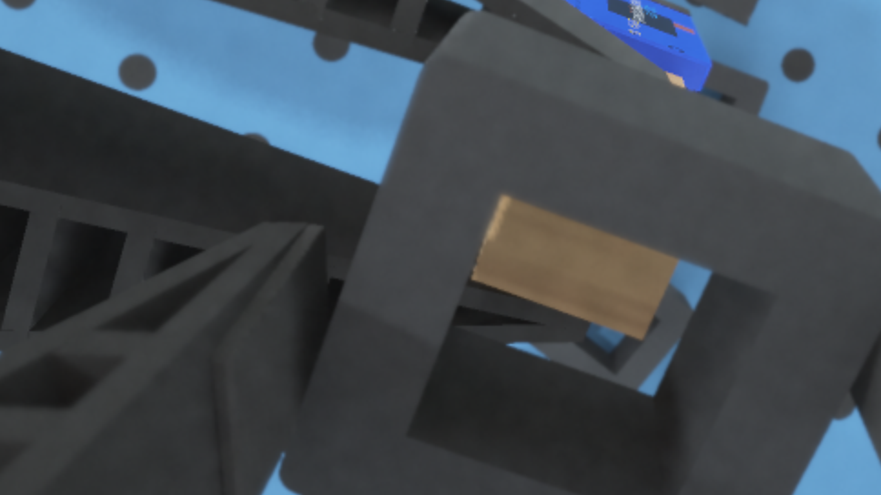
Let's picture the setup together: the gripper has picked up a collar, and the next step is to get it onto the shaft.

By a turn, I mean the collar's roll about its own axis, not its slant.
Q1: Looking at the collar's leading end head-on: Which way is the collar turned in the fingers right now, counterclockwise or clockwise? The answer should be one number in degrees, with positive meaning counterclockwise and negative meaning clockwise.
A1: 20
